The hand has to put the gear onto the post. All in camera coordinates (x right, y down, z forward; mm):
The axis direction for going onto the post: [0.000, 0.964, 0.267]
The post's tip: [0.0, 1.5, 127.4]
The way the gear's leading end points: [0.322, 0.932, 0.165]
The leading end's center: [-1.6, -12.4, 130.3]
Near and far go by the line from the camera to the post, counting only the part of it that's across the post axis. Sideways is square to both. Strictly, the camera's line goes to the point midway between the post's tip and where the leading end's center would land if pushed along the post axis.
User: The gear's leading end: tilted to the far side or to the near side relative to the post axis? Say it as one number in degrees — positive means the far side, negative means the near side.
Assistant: -6
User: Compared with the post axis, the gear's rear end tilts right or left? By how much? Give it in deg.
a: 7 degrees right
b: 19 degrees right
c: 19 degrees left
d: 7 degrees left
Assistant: c
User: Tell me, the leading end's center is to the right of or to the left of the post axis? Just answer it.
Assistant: left
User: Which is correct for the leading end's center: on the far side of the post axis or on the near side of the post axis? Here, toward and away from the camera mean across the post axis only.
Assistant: far side
